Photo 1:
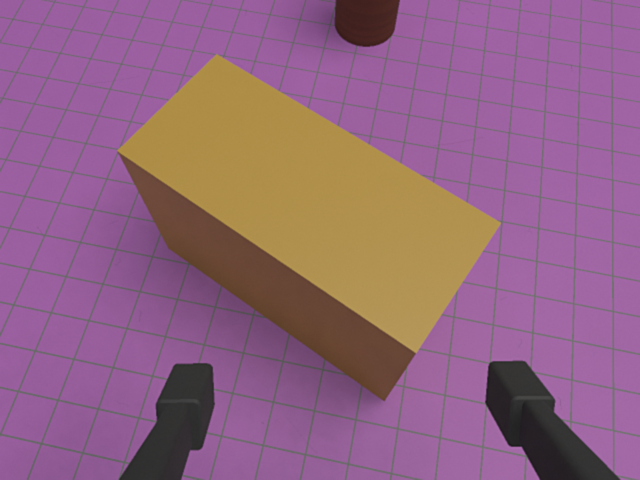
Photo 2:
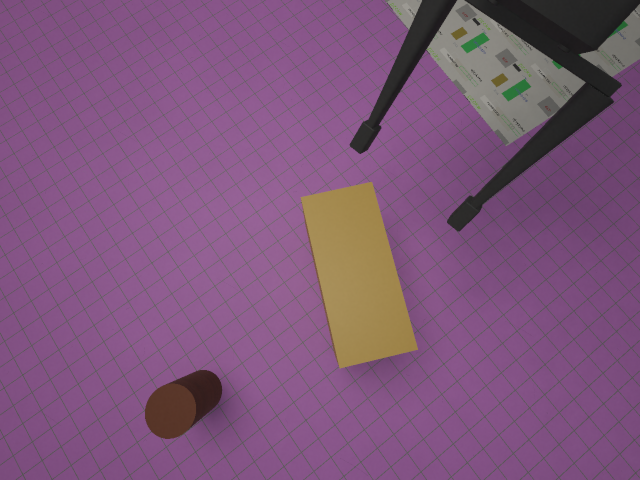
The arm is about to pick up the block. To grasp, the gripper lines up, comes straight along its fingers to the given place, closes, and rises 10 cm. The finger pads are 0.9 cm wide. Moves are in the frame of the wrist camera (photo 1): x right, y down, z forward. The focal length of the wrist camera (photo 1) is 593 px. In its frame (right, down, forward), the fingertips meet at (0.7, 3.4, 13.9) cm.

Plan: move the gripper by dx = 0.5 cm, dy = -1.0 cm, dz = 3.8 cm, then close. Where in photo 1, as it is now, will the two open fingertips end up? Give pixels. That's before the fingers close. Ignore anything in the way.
(253, 321) and (466, 320)

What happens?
It slips out as the fingers close.
